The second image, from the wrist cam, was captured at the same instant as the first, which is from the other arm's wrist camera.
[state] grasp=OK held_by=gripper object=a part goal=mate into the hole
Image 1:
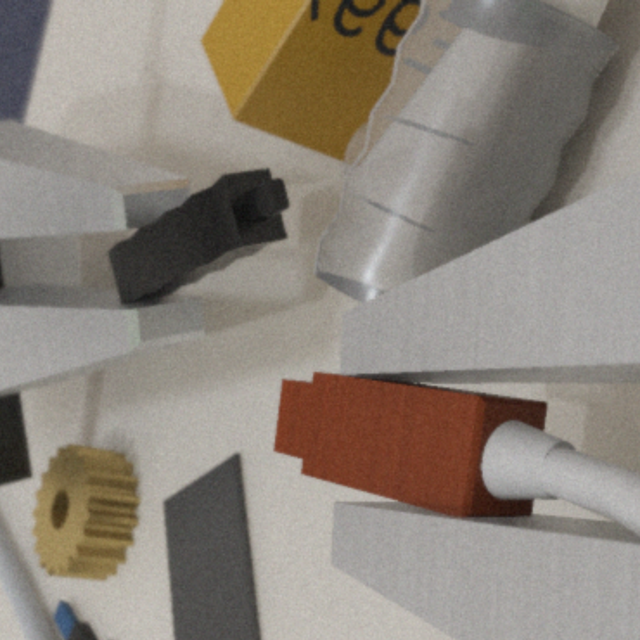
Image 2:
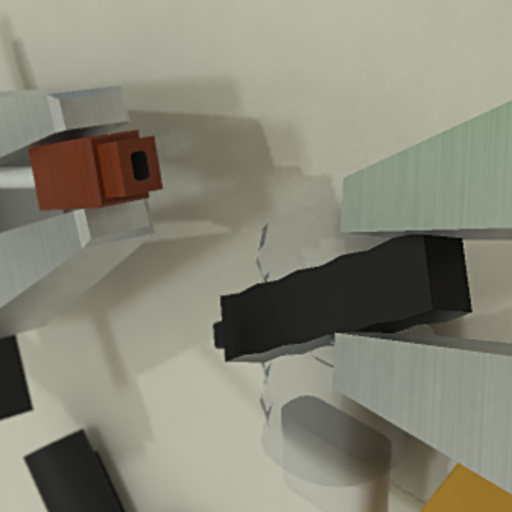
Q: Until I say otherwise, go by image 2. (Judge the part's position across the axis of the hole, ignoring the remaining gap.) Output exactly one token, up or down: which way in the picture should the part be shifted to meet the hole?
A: up
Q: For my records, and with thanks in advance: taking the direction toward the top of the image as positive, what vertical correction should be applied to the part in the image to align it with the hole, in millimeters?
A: +27 mm
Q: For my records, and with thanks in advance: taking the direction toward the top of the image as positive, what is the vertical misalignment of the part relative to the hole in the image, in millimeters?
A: -27 mm
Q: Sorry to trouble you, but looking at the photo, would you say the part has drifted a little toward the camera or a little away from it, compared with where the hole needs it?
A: away
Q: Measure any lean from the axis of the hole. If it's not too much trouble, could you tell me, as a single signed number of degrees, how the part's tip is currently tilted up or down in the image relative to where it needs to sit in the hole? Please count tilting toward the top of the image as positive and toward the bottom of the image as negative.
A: -15°
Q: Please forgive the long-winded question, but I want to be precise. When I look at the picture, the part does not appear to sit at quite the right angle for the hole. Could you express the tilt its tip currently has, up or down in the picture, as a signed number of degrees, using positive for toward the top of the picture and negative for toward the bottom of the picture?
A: -15°
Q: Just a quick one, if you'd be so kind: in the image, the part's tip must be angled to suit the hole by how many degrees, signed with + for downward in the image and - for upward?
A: -15°
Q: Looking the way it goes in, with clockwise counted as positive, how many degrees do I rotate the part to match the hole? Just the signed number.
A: -16
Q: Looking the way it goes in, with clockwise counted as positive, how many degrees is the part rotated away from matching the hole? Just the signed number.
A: +16
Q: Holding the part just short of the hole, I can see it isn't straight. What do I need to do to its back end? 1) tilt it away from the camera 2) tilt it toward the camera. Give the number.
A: 2
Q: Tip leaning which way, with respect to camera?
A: Toward the camera.
